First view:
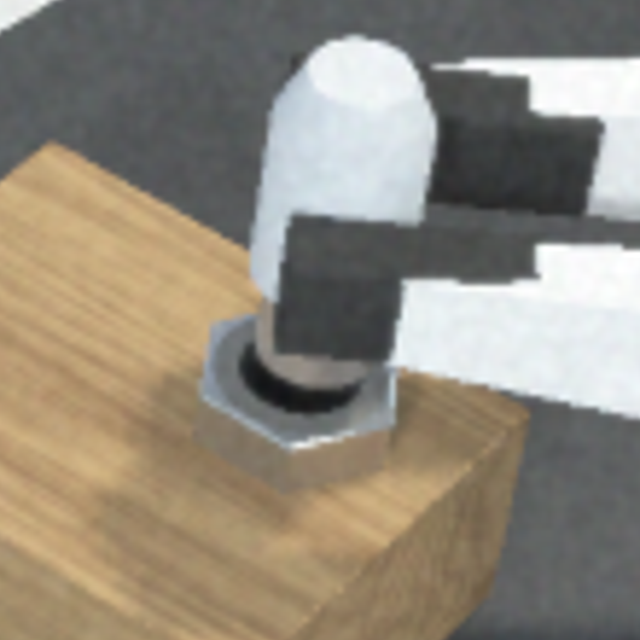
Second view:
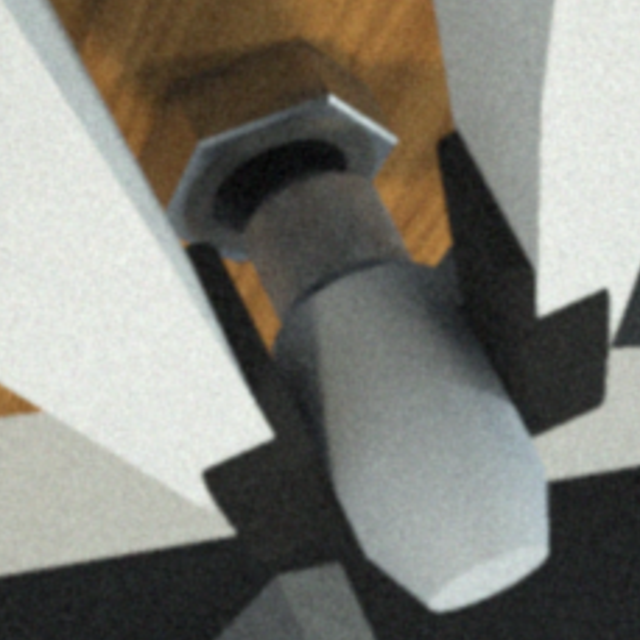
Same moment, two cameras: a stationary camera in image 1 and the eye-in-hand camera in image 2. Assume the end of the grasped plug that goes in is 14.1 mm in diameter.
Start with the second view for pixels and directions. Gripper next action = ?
Shift the grasped plug 1.2 mm to the left and 1.0 mm away from the viewer. Then guide it straight in.
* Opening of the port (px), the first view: (300, 371)
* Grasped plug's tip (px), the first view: (313, 358)
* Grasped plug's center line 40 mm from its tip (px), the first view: (359, 90)
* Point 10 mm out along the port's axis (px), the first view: (311, 308)
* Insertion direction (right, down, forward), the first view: [-0.06, 0.70, 0.71]
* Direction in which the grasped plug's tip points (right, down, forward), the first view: [-0.06, 0.70, 0.71]
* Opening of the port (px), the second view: (281, 187)
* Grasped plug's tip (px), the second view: (303, 203)
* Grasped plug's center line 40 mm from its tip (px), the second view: (478, 555)
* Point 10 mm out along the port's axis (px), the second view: (321, 268)
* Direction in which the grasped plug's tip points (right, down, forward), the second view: [-0.44, -0.85, 0.28]
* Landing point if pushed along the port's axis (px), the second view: (289, 177)
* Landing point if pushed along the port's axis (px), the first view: (310, 379)

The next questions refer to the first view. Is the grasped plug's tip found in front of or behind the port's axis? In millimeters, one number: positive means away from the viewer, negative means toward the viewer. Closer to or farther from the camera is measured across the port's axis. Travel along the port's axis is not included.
-1.1

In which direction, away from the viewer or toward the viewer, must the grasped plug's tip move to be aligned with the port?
Away
